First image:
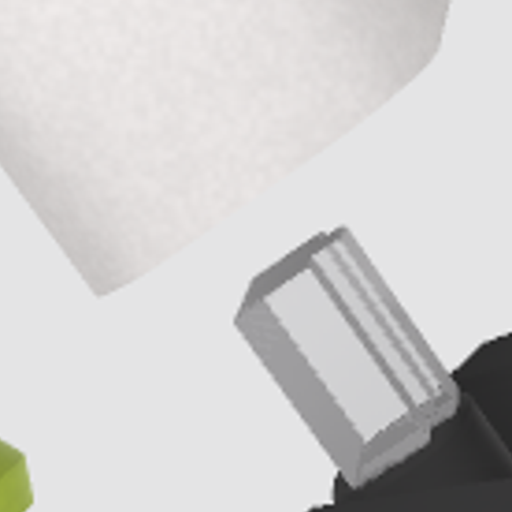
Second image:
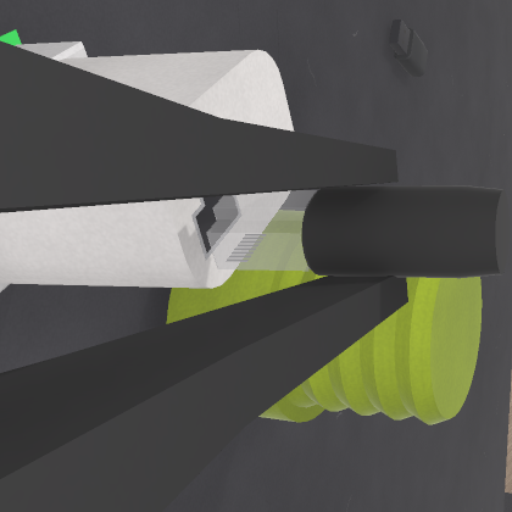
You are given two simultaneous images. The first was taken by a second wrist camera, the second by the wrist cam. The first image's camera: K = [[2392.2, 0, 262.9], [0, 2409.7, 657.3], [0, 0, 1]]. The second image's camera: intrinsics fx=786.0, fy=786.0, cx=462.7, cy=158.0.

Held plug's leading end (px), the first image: (278, 273)
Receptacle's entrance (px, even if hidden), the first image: (221, 200)
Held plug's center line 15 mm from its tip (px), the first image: (397, 442)
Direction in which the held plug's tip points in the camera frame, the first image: [-0.58, -0.77, -0.26]
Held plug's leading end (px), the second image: (228, 229)
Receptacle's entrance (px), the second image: (218, 215)
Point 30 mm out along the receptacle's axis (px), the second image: (392, 215)
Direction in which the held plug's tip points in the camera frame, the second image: [-0.98, 0.01, 0.21]
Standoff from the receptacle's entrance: 5.8 mm
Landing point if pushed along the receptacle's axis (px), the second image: (194, 229)
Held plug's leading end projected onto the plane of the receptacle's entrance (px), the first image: (231, 206)

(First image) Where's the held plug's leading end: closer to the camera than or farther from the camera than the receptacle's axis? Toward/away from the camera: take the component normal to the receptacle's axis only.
Closer

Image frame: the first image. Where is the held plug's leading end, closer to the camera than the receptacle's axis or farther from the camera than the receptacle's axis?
Closer

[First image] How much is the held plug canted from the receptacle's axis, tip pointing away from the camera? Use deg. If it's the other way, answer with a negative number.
0.0

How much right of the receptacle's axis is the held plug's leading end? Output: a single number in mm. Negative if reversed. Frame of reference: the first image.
0.3
